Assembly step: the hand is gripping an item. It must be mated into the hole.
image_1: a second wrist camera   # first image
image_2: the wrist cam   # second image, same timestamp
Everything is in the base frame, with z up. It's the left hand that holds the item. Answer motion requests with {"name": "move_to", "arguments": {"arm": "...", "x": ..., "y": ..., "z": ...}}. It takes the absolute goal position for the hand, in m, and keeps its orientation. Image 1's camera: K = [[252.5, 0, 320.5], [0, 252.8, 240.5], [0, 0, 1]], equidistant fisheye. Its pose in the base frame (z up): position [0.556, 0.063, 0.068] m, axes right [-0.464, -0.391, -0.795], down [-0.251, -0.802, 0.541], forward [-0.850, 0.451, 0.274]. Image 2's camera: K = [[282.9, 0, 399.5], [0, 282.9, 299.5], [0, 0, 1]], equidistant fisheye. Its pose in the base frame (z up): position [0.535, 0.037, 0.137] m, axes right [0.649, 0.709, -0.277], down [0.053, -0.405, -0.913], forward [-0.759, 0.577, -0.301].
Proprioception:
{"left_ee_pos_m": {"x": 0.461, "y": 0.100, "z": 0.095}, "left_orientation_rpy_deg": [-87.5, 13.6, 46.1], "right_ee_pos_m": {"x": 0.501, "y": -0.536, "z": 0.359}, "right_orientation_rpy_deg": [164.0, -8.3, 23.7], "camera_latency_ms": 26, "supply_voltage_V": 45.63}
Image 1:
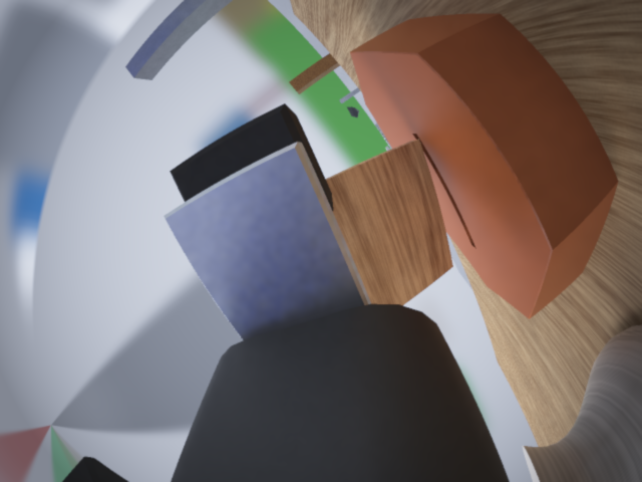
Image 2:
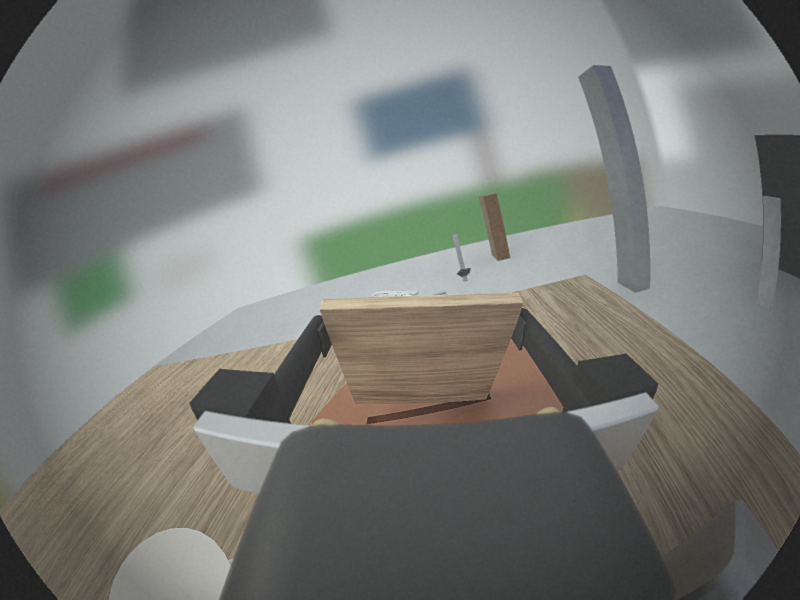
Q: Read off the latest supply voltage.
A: 45.63 V
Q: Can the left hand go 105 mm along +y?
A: {"name": "move_to", "arguments": {"arm": "left", "x": 0.461, "y": 0.205, "z": 0.095}}
